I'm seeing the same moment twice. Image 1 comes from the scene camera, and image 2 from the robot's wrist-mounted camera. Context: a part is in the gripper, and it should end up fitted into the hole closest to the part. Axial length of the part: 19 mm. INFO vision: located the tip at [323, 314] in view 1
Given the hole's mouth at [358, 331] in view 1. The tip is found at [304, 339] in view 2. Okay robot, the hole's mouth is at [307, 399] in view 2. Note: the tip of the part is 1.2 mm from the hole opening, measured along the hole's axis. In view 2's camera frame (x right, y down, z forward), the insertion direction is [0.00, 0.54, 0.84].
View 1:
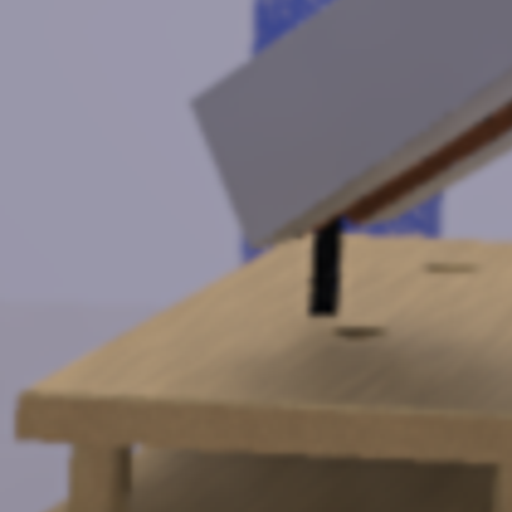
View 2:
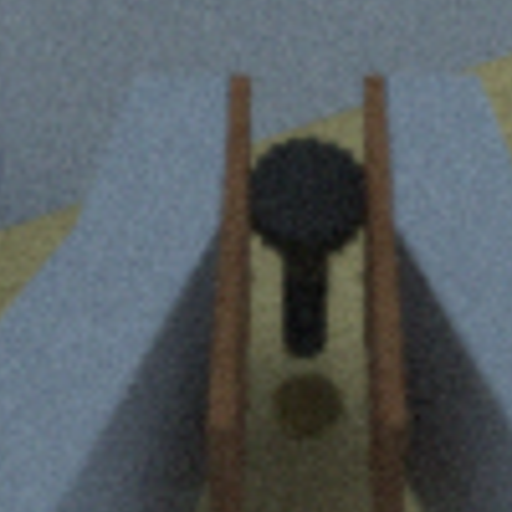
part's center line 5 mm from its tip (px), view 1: [326, 256]
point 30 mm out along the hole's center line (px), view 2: [307, 152]
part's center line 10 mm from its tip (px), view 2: [306, 263]
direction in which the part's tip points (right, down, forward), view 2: [-0.01, 0.54, 0.84]
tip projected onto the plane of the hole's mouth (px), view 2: [304, 347]
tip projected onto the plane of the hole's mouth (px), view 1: [322, 327]
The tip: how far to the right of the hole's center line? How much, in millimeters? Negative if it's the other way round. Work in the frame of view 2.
-0.2
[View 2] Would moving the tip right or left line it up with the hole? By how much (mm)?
right, 0.2 mm
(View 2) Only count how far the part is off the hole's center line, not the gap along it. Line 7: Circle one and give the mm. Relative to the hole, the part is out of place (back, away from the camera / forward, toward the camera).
Back, away from the camera, 3.7 mm
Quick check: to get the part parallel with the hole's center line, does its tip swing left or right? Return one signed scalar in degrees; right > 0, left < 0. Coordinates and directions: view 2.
0
